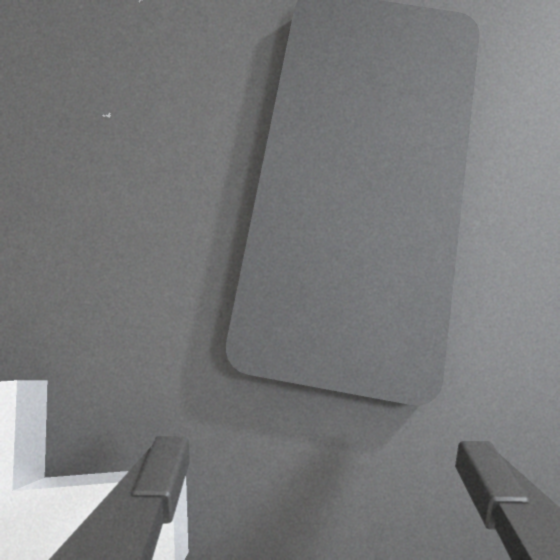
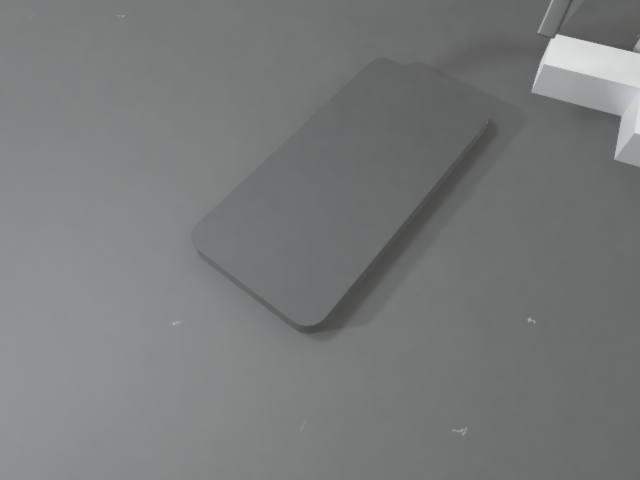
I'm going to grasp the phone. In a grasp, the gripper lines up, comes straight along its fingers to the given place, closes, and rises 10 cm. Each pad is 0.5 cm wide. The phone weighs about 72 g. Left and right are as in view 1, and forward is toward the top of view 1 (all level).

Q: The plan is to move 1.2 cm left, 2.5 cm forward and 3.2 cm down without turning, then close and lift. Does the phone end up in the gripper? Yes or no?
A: No

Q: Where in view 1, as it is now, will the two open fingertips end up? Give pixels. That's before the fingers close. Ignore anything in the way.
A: (174, 352) and (375, 355)

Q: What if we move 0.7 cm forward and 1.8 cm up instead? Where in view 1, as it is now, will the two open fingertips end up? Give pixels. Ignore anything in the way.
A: (174, 425) and (484, 430)

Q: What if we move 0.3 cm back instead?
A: (189, 463) and (457, 468)

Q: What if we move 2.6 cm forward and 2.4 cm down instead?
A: (208, 350) and (420, 353)

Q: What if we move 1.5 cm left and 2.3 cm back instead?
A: (123, 551) and (401, 556)

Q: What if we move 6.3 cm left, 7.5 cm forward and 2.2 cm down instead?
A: (19, 197) and (219, 200)
